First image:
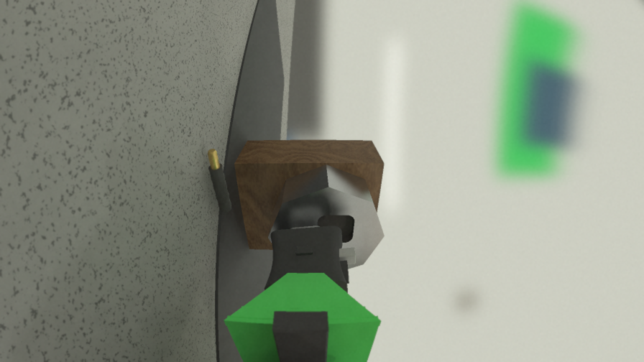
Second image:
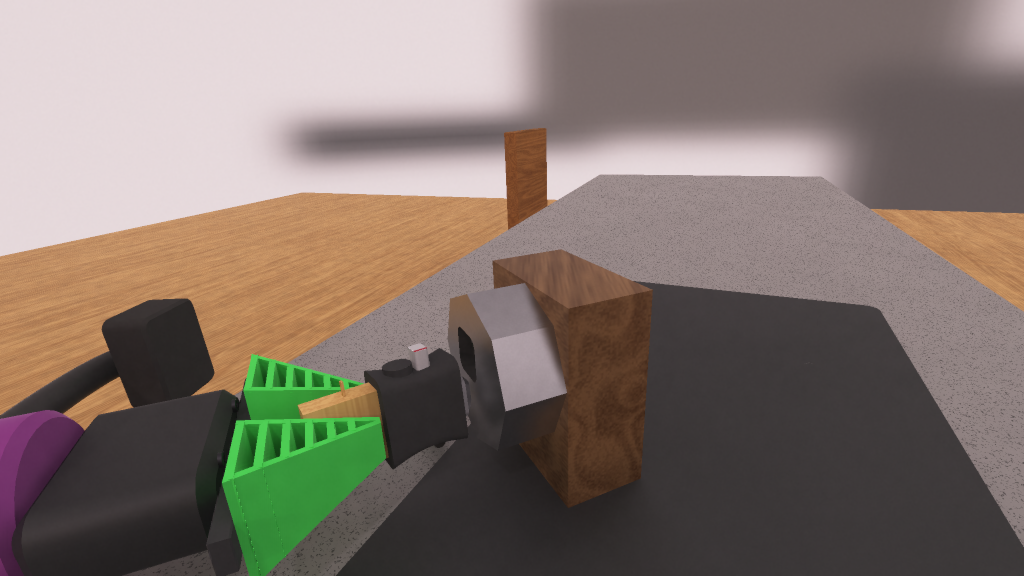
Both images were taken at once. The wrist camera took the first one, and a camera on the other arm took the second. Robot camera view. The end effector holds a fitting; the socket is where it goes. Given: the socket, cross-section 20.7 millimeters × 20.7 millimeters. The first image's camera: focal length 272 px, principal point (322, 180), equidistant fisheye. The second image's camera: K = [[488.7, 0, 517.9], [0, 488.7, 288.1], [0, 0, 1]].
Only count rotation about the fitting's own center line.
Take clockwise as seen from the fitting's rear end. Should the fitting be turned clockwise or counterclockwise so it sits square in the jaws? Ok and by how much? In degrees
Clockwise, 6 deg

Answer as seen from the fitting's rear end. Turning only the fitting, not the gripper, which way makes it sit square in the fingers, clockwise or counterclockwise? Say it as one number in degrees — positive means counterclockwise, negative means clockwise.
-6

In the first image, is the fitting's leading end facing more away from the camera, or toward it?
Away
